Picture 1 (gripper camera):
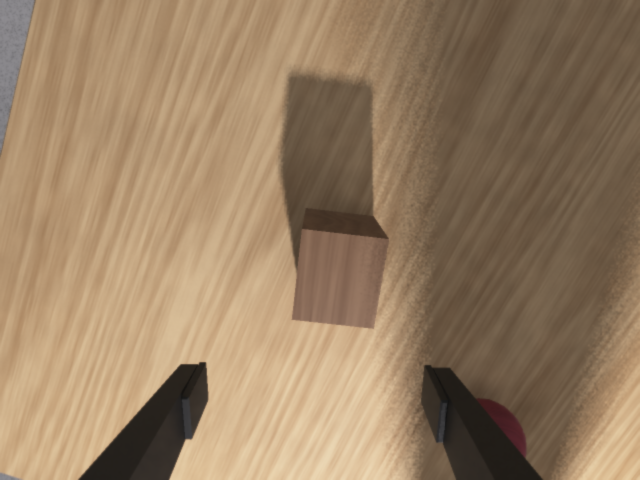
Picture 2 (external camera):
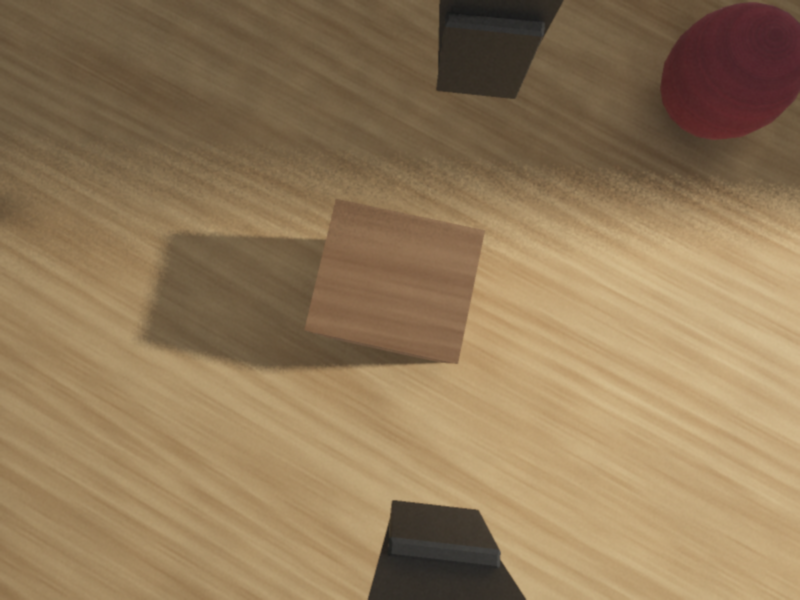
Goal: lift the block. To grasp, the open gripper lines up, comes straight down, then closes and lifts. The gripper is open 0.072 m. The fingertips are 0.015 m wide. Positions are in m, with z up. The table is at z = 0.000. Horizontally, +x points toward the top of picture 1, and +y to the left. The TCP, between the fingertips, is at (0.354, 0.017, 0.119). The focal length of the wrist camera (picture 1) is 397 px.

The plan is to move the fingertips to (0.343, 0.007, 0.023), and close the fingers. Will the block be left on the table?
No

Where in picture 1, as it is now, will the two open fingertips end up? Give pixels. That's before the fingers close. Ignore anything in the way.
(272, 299) and (397, 300)

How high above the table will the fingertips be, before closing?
0.023 m
